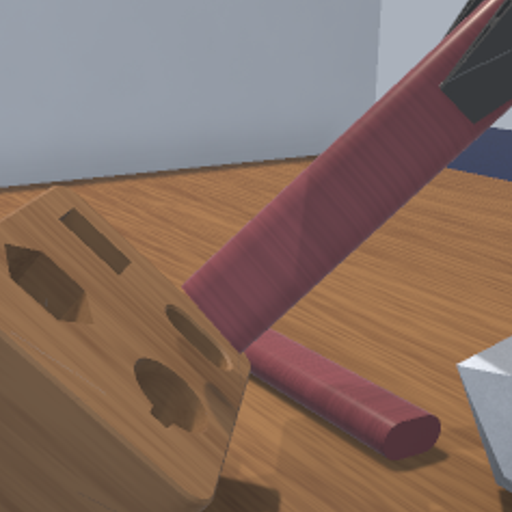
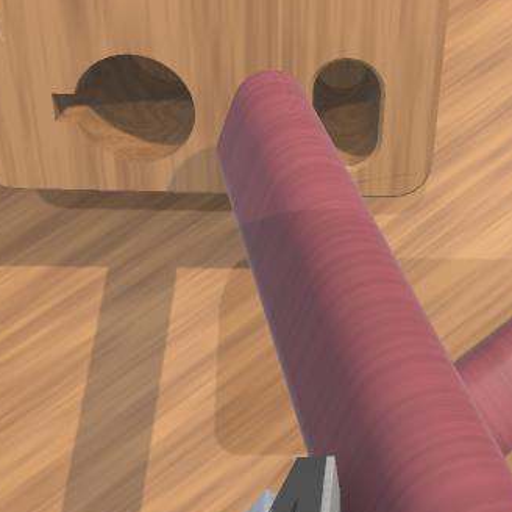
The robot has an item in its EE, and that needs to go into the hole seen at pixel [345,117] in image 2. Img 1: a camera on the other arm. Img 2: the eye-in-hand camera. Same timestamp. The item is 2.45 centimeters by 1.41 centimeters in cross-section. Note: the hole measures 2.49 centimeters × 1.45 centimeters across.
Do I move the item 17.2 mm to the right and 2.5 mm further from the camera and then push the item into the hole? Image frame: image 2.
No. Swing the item's tail end 16° to the left and 4° nearer to the camera, pivoting on its leading end. Twist it 19° anticlockwise, as seen from its tail end. Then make that move, and guide it straight in.

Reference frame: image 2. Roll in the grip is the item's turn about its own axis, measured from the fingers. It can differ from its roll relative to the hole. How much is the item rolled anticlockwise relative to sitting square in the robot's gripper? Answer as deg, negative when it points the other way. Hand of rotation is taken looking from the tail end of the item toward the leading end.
-29

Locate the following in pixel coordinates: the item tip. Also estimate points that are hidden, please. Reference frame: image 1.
[211, 320]

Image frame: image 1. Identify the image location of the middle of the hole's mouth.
[199, 337]

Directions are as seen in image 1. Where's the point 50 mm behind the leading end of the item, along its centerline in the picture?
[351, 190]

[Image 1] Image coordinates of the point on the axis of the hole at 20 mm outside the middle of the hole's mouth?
[245, 290]

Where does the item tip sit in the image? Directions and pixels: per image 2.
[260, 125]

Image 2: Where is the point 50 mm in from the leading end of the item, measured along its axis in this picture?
[330, 292]

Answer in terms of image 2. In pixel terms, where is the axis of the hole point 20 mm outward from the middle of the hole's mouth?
[348, 160]

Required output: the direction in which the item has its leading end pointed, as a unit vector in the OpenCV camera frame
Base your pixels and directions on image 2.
[-0.34, -0.51, 0.79]

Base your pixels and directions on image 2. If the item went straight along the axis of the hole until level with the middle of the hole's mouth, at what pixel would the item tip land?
[265, 100]

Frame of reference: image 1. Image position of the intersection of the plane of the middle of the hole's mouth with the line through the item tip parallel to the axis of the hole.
[181, 350]

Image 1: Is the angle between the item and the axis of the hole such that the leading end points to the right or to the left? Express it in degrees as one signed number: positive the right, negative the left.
-3

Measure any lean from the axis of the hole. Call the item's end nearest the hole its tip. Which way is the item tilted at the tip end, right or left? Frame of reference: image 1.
Left

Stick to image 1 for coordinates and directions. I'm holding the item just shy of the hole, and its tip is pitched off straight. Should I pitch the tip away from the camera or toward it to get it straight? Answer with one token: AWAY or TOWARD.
AWAY

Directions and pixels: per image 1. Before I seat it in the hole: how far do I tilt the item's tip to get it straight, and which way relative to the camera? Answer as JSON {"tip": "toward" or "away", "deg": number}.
{"tip": "away", "deg": 16}
